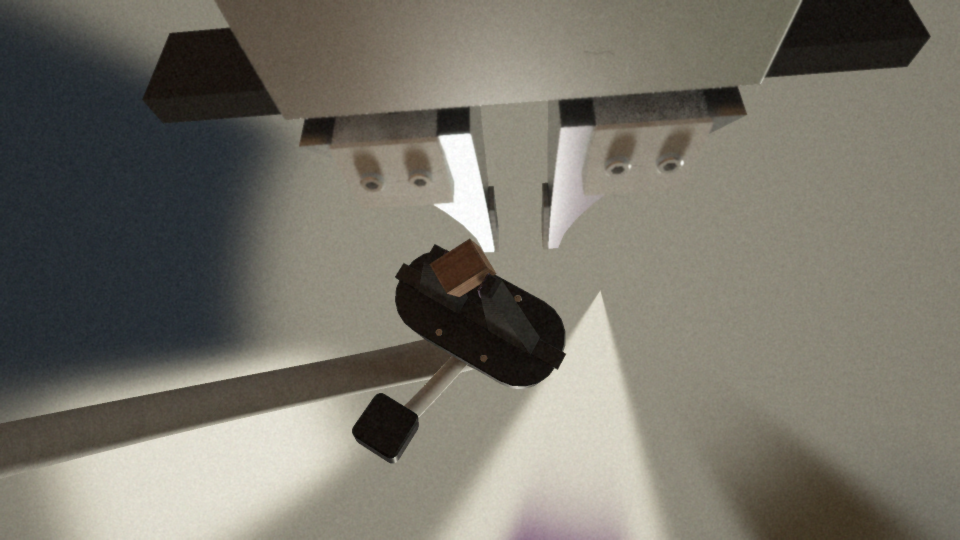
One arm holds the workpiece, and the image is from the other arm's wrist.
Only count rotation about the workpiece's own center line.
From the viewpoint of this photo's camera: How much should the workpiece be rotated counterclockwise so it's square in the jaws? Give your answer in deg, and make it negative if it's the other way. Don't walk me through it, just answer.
30
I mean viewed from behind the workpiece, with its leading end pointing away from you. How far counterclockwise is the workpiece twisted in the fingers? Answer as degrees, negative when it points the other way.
30
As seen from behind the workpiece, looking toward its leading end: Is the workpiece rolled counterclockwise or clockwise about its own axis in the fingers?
Counterclockwise
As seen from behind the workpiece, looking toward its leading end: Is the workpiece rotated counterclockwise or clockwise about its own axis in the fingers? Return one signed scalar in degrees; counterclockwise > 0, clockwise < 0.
30
